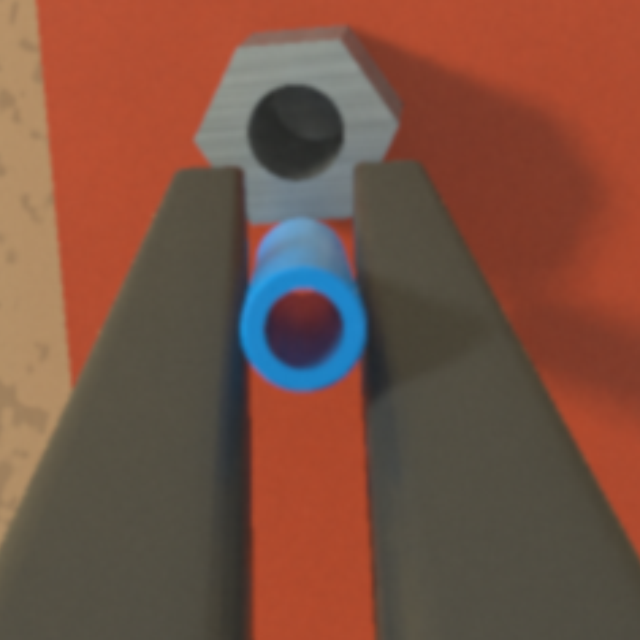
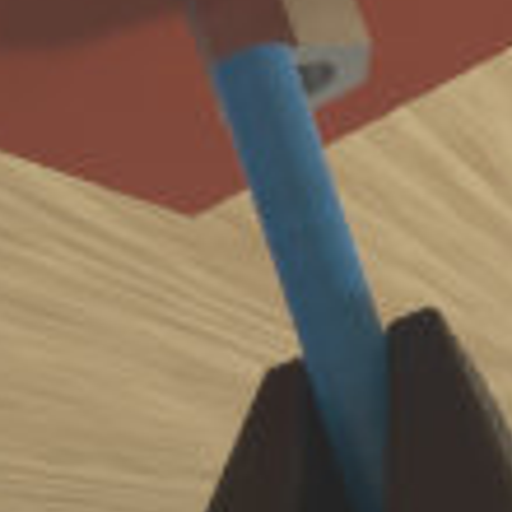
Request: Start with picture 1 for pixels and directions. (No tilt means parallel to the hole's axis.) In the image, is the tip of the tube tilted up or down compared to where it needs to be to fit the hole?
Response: down
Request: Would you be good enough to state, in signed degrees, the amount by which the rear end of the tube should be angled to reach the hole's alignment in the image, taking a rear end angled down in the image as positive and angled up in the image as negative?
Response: +6°
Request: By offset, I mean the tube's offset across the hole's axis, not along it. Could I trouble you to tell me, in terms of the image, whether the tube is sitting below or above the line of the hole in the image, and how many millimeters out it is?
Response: Below, 9 mm
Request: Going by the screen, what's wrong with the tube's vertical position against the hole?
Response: It's low
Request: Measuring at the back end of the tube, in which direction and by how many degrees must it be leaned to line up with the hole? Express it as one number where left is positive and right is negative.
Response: +4°
